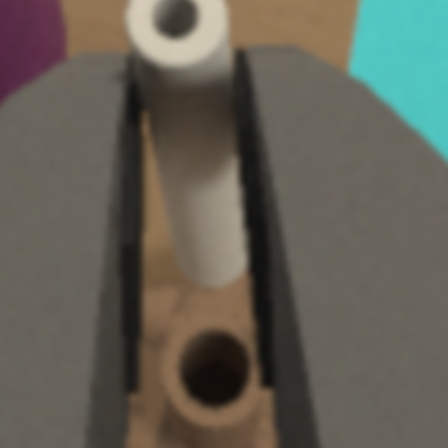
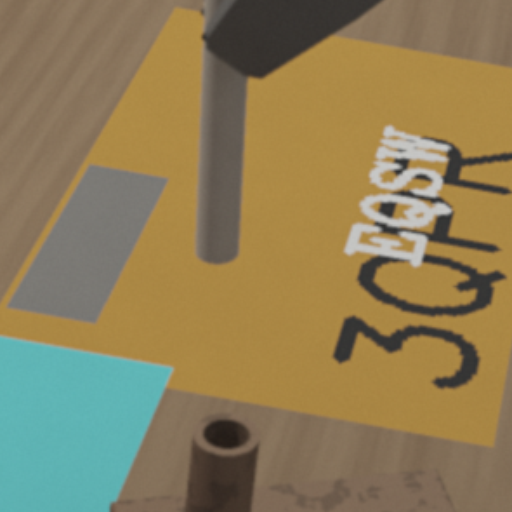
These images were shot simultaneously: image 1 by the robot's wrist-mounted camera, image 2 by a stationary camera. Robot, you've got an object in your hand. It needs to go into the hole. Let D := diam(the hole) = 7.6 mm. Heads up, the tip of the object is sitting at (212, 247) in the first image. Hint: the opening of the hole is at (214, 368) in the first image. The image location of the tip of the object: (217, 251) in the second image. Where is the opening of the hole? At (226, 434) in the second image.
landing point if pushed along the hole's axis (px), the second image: (198, 433)
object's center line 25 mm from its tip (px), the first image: (198, 162)

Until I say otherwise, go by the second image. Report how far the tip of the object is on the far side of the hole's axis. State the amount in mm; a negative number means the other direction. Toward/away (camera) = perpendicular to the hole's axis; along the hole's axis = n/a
0
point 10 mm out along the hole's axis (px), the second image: (232, 383)

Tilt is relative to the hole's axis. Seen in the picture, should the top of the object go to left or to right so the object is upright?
right

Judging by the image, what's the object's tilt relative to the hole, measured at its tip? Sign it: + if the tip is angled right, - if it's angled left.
2.7°

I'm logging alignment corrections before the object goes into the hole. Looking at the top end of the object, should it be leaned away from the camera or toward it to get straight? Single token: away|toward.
away
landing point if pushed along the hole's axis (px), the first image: (212, 320)

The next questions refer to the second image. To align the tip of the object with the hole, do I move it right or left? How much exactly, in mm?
5 mm right

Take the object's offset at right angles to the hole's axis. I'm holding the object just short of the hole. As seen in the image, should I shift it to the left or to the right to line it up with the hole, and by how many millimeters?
To the right, 5 mm
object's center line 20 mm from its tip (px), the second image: (221, 141)
